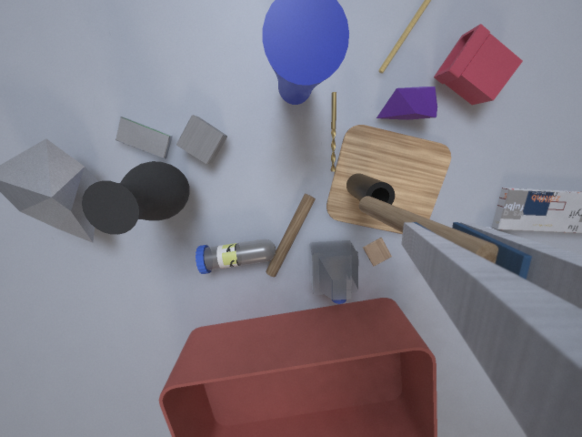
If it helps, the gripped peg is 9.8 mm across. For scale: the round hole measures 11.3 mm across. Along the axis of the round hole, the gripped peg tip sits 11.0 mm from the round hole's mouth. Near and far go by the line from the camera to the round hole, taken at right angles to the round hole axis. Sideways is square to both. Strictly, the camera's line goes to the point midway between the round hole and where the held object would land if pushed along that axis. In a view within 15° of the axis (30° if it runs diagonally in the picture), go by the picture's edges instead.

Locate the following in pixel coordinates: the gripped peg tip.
[366, 204]
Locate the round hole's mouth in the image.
[380, 196]
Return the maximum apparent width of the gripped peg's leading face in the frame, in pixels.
17 px
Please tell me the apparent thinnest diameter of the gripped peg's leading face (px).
15 px
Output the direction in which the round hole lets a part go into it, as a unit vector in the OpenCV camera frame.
[-0.03, -0.27, 0.96]
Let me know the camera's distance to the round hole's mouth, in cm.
17.1 cm
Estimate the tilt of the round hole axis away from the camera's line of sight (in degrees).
23°
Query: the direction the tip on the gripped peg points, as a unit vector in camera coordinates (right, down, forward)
[-0.23, -0.27, 0.93]
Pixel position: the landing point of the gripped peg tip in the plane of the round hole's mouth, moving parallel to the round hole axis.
[361, 200]
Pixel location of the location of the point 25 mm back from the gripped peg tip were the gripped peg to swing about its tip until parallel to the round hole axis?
[382, 215]
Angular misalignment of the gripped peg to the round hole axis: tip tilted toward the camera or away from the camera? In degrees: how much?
toward, 10°
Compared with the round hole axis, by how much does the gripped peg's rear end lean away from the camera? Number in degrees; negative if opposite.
10
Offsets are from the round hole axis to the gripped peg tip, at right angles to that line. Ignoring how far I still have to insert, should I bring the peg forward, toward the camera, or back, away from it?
I should bring it back.
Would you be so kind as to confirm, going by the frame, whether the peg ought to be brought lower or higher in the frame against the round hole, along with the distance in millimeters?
Higher, 7.8 mm
